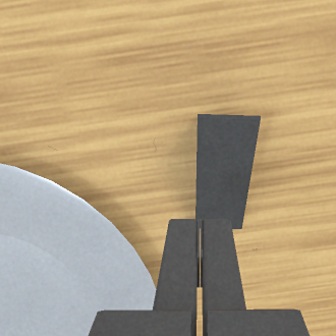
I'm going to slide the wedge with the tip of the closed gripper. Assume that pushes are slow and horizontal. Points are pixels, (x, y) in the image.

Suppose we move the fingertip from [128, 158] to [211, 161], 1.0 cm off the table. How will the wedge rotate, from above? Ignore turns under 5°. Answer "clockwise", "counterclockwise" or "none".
none
